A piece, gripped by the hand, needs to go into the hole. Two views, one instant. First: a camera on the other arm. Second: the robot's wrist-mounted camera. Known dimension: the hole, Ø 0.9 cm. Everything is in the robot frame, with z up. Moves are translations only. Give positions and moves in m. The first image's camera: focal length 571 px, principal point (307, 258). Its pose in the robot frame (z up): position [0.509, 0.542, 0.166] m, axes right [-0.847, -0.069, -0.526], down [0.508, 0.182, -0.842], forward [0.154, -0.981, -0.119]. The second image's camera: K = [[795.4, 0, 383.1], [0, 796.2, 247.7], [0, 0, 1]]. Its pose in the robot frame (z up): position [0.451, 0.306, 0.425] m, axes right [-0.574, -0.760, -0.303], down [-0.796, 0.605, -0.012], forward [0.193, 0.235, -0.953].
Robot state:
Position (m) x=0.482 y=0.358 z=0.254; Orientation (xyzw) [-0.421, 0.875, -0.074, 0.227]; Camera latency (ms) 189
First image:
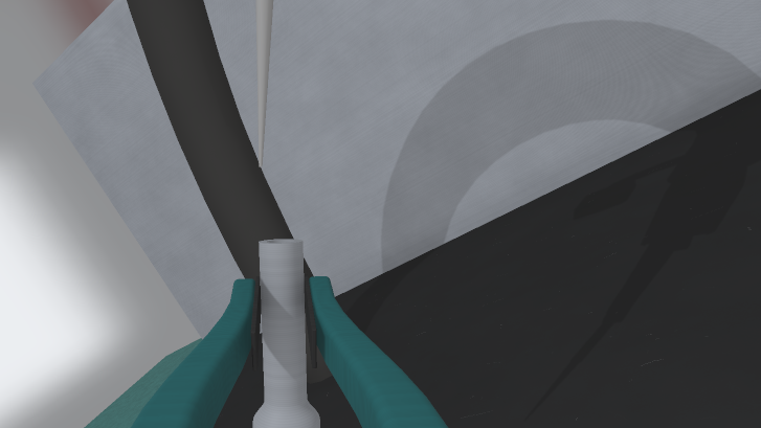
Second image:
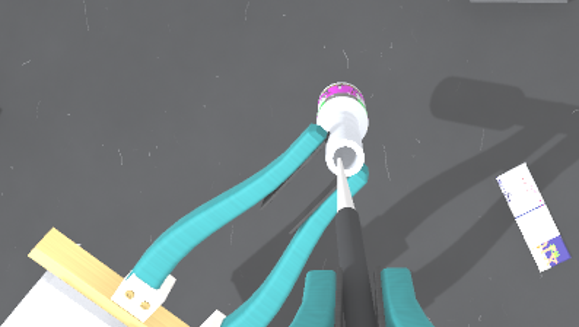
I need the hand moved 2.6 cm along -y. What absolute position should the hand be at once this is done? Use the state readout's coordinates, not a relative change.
x=0.482 y=0.332 z=0.254
